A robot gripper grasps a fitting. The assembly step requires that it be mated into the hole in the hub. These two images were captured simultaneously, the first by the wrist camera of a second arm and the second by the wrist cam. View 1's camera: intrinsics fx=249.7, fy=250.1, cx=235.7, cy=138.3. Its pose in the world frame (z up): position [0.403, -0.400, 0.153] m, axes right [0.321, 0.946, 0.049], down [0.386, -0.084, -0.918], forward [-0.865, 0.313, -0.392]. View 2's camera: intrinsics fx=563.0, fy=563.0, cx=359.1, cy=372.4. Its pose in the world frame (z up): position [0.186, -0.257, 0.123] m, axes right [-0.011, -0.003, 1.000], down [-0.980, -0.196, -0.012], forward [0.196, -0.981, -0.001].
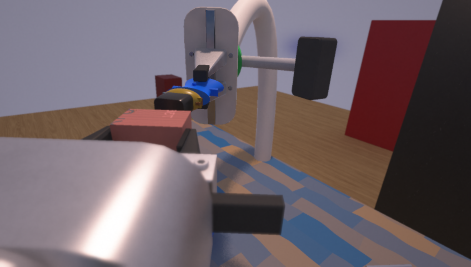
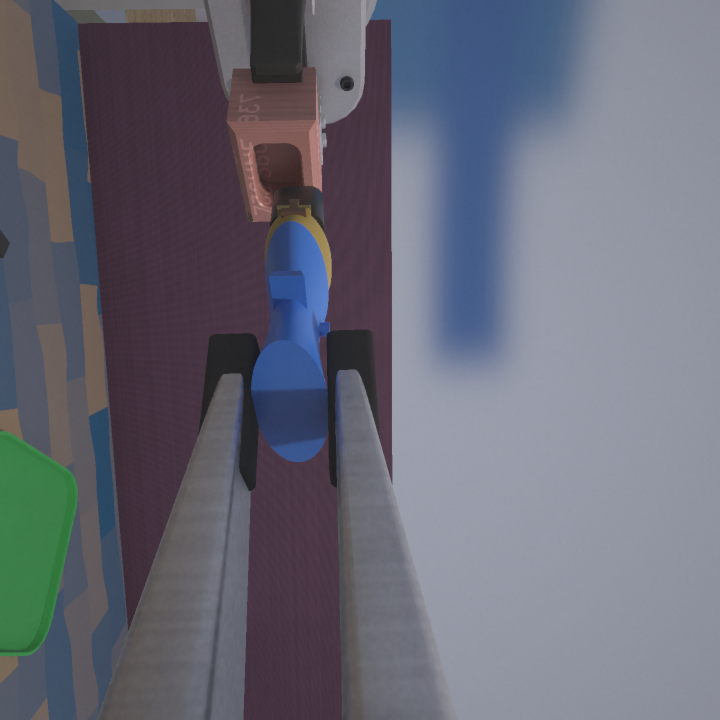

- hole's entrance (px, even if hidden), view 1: [164, 127]
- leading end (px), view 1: [168, 108]
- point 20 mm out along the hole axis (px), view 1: [173, 115]
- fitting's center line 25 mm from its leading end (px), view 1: [185, 97]
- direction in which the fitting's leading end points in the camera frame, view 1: [-0.23, 0.41, -0.88]
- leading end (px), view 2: [300, 221]
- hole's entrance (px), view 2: [278, 178]
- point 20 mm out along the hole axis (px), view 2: [275, 232]
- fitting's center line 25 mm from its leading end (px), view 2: [297, 281]
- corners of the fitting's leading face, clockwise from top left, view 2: [273, 186], [321, 185], [325, 252], [281, 253]
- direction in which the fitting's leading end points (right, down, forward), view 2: [-0.05, -0.73, 0.68]
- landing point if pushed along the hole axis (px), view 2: [301, 180]
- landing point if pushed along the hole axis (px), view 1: [161, 117]
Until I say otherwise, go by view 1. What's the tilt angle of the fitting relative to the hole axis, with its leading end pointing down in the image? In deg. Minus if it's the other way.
0
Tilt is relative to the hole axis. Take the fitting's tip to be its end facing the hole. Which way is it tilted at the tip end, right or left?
left
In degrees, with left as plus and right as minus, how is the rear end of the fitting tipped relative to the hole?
-12°
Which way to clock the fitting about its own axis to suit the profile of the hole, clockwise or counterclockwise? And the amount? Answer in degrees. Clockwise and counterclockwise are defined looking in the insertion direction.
0°
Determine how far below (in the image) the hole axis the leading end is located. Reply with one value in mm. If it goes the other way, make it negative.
-6.1
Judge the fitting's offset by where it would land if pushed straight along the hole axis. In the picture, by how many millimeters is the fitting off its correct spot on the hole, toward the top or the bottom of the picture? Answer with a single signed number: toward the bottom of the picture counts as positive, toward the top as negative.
-6.1 mm
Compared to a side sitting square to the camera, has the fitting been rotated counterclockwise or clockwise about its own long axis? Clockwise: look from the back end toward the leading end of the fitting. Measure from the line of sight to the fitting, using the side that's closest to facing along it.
counterclockwise
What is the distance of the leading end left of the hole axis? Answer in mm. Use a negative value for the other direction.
0.8
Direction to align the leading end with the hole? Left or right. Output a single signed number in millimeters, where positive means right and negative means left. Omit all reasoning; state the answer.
0.8
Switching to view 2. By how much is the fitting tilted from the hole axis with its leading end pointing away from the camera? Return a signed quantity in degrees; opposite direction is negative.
12
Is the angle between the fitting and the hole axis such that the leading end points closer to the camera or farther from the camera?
farther
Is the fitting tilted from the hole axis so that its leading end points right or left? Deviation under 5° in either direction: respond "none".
none
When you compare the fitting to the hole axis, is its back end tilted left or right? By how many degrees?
1° left
